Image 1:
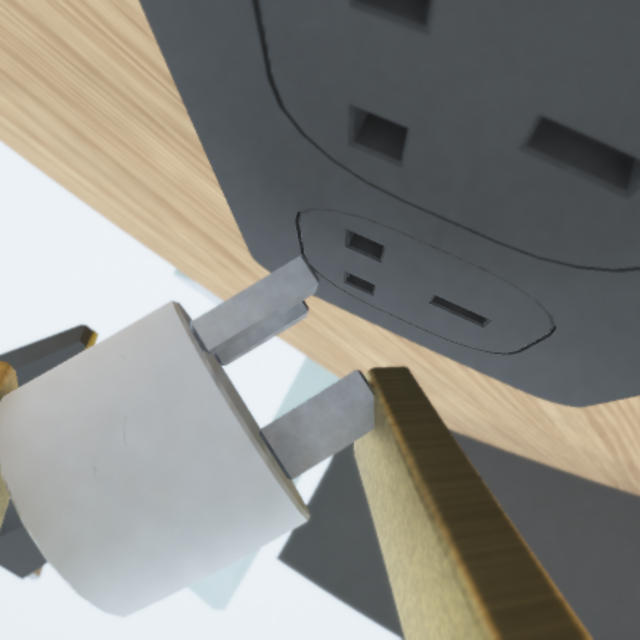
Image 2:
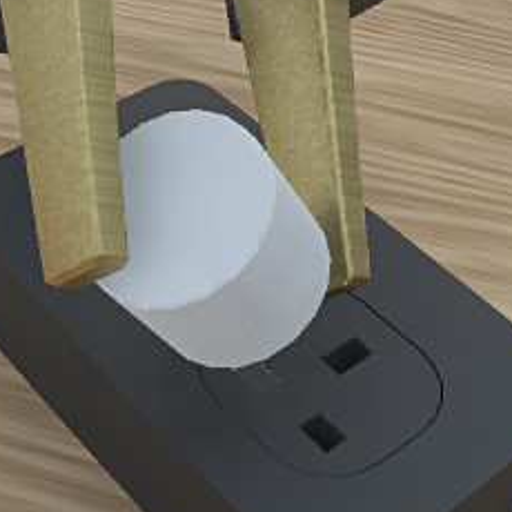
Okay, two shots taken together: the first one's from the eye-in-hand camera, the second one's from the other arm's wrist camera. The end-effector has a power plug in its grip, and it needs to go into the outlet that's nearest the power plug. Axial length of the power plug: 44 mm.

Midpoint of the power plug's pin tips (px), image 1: [343, 346]
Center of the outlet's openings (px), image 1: [416, 292]
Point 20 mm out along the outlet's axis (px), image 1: [360, 408]
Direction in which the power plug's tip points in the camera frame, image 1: [0.85, -0.50, 0.15]
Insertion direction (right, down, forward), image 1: [0.47, -0.83, 0.29]
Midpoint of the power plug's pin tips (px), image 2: [267, 307]
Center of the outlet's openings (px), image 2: [320, 373]
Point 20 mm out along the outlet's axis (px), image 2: [331, 305]
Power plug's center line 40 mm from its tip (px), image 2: [179, 214]
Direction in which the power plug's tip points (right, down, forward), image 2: [0.38, 0.41, 0.83]
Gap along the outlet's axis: 14.0 mm
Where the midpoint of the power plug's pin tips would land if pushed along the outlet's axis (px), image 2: [262, 354]
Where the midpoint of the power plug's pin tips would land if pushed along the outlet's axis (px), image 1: [387, 257]

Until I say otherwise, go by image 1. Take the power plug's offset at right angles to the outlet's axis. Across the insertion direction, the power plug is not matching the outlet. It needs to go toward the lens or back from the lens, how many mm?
Back from the lens, 10.6 mm.

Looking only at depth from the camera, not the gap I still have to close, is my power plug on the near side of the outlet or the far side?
It's on the near side.

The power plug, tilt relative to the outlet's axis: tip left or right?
Right

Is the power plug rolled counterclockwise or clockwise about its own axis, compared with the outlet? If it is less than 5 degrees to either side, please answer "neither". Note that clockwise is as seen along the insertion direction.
Clockwise

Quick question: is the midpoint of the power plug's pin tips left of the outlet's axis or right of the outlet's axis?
Left

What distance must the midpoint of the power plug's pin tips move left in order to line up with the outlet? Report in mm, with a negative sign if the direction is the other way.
-6.1

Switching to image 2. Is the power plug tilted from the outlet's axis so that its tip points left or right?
Right

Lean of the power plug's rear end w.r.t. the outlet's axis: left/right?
Left

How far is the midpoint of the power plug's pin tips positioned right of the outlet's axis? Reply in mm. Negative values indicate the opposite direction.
-11.9

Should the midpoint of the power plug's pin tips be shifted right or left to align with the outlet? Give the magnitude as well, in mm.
Right, 11.9 mm
